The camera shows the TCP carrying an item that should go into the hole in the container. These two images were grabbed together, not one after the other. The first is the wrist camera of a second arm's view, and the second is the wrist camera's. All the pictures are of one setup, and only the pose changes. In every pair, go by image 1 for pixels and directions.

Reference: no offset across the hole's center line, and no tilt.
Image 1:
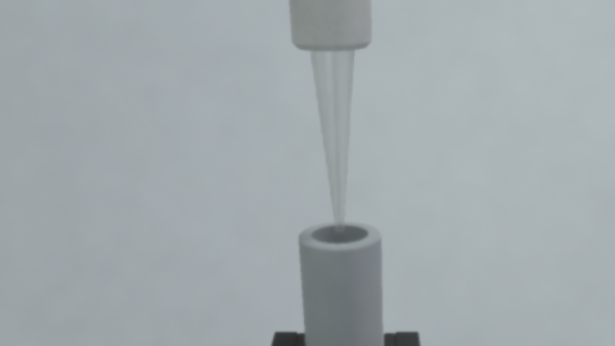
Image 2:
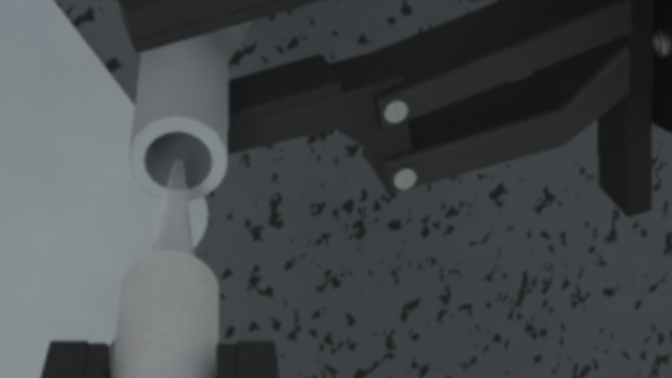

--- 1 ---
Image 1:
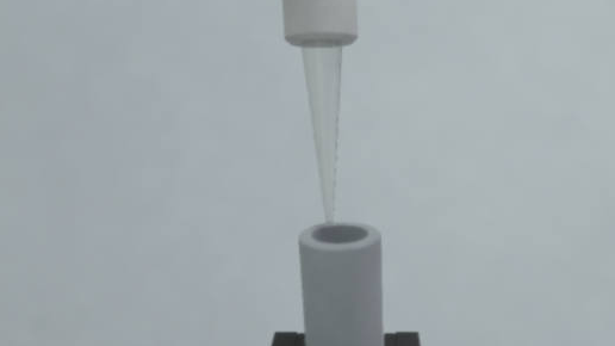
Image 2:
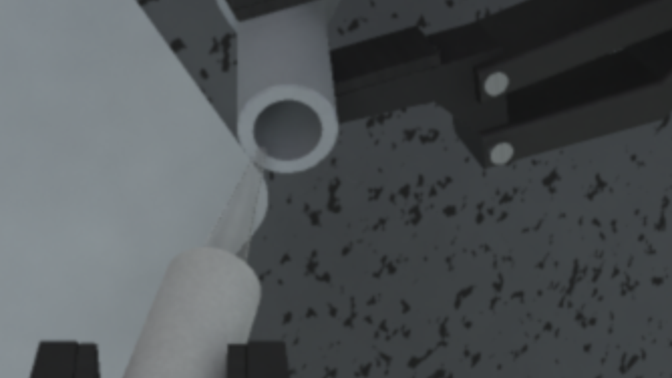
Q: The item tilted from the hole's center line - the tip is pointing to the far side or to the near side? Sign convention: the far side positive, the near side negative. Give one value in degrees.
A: -13.0

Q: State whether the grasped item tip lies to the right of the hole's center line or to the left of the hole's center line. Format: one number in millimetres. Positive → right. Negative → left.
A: -2

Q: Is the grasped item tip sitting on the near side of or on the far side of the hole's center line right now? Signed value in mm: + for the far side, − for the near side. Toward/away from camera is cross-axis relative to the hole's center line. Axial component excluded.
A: 5

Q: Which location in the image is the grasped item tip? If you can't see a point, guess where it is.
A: (329, 222)

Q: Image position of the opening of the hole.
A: (339, 234)

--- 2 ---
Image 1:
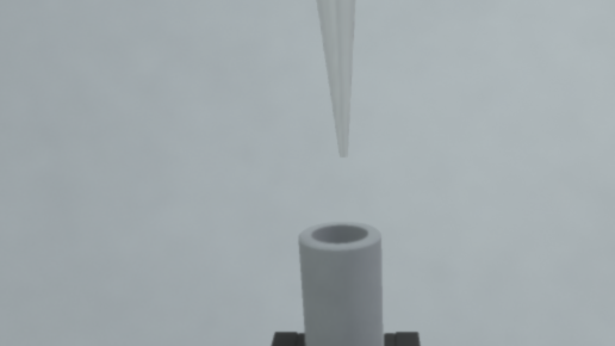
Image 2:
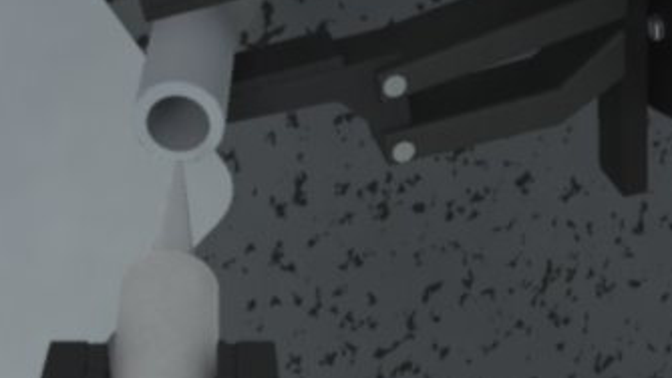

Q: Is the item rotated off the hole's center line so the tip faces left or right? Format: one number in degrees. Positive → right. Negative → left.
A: 0.6

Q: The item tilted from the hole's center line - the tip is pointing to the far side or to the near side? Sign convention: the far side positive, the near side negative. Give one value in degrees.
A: 3.2

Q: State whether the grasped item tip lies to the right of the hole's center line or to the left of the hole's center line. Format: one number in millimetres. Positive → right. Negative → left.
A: 1

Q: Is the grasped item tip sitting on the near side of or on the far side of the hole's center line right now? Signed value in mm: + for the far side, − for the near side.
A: -2

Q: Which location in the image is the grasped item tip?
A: (343, 156)

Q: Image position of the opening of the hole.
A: (339, 234)

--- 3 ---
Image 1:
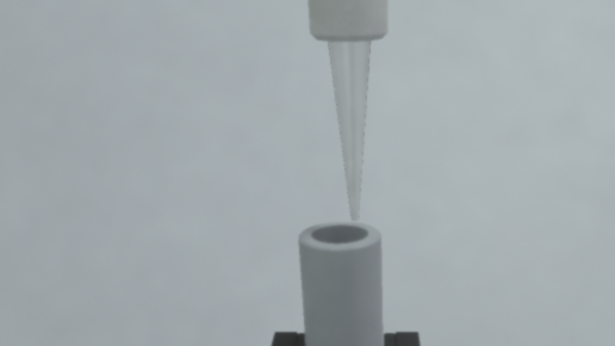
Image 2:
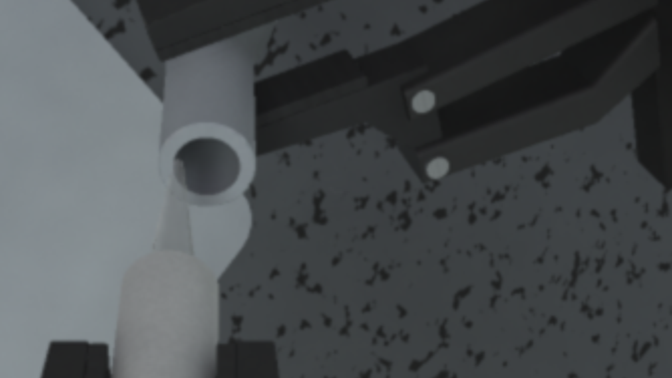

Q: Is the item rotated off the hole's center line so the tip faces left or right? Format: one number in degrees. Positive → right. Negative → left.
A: 0.0

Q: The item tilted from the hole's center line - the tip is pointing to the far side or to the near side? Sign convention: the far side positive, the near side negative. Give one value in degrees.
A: 0.0

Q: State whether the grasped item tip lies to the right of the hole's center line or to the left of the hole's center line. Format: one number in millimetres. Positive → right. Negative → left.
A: 3

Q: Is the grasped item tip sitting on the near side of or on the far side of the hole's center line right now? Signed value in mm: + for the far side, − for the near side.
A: 4

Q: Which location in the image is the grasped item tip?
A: (355, 219)

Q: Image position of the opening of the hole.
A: (339, 234)

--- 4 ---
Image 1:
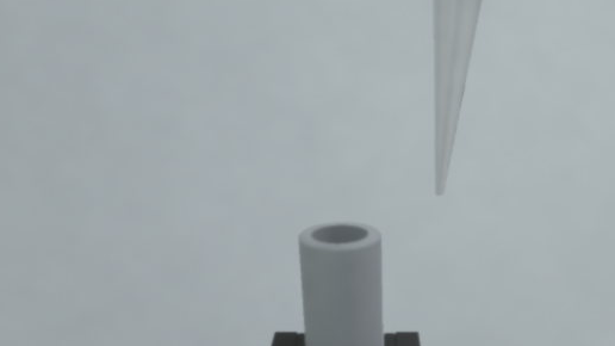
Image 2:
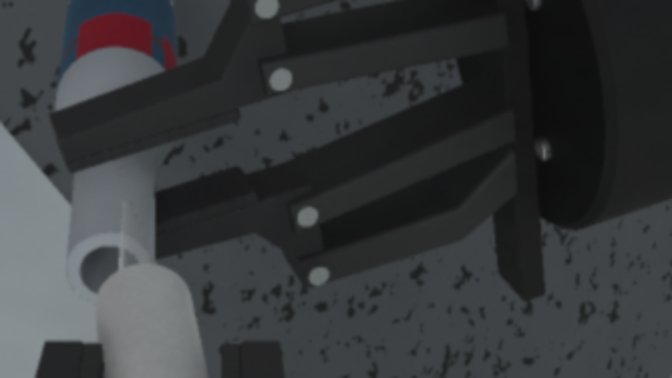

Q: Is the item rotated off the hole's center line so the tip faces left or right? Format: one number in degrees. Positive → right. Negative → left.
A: -3.6

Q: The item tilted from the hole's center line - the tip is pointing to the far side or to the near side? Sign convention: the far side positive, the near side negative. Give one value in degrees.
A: 5.6

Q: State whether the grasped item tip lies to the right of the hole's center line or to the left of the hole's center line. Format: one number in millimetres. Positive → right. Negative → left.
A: 19

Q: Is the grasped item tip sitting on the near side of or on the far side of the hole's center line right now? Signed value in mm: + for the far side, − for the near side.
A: -8

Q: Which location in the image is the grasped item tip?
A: (439, 193)

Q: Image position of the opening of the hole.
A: (339, 234)

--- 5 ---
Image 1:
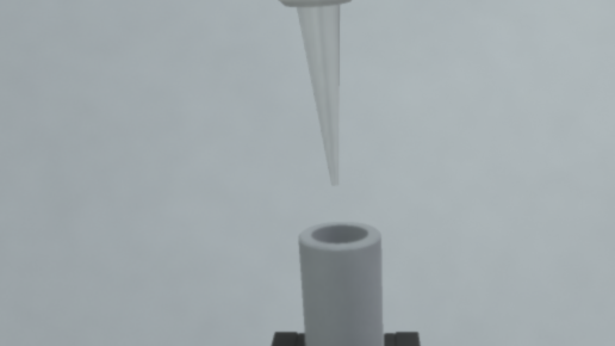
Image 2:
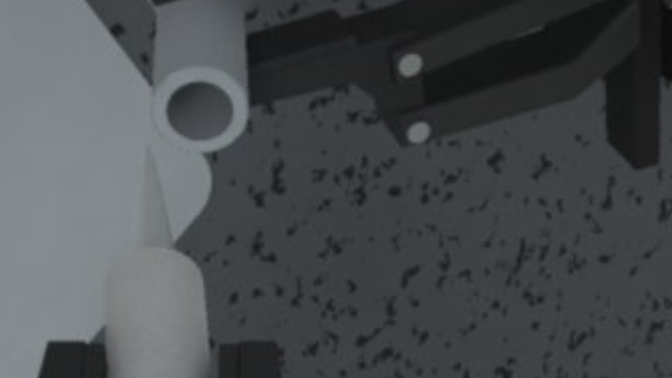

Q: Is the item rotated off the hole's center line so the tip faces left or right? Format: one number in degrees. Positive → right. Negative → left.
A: 2.8

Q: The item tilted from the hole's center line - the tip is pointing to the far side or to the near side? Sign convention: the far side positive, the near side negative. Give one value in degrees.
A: 2.7

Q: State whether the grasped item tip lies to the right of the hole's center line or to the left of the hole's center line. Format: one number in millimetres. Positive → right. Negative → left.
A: -1

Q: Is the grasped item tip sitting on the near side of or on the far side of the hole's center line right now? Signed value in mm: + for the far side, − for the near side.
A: 9

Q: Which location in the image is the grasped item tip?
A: (335, 184)

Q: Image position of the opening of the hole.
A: (339, 234)
